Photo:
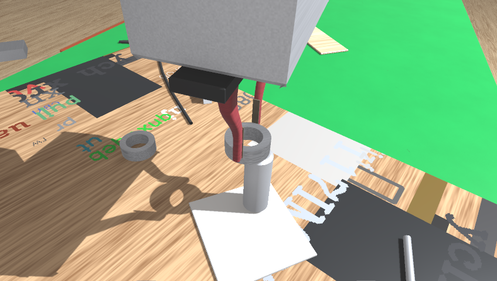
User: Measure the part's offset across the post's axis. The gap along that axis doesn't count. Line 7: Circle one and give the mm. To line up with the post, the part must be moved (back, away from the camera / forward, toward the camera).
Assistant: Forward, toward the camera, 2.4 mm
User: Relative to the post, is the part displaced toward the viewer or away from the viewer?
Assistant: Away from the viewer
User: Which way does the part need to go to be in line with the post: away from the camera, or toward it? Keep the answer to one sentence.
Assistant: It needs to go toward the camera.
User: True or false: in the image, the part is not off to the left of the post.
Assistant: False
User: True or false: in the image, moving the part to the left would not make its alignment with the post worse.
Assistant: False
